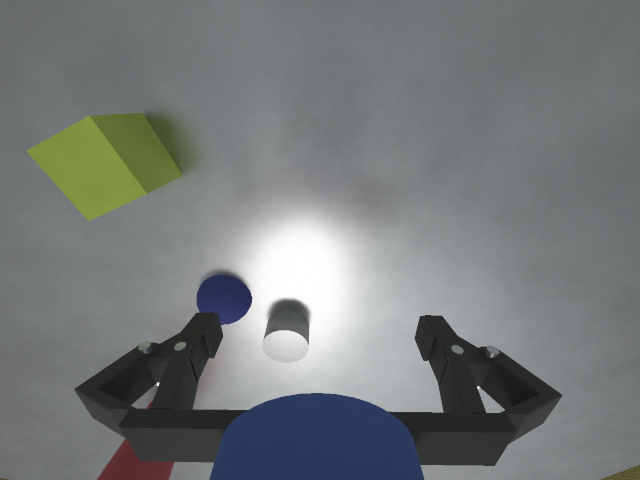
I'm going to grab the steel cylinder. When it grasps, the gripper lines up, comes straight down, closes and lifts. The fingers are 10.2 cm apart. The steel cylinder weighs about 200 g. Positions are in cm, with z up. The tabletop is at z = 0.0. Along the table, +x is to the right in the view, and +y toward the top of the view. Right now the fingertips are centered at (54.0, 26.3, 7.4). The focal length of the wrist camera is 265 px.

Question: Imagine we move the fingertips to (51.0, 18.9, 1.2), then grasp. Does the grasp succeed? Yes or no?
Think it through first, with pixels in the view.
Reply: Open fingertips: (225, 335) and (344, 337)
Their height above the table: 1.2 cm
Way in: clear.
The fingers overlap it by 1.0 cm from their tips.
Width at the pads: 3.7 cm
Once gripped, the pads press on it head-on.
Weight: about 200 g
Center of mass: (287, 336), 0.1 cm horizontally from the middle of where it's gripped
The pads can hold that.
Answer: Yes

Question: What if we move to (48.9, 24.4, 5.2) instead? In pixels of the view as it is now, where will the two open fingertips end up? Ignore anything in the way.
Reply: (156, 321) and (318, 323)

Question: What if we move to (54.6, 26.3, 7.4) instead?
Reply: (232, 324) and (428, 327)

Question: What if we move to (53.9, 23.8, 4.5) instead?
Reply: (240, 320) and (395, 322)

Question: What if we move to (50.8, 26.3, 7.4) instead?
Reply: (159, 324) and (355, 326)

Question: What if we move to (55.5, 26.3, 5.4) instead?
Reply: (257, 300) and (431, 302)

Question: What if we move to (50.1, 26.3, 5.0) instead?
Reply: (169, 295) and (339, 297)

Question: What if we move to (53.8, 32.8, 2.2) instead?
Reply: (227, 175) and (402, 177)

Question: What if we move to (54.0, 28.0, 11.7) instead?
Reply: (170, 382) and (465, 385)
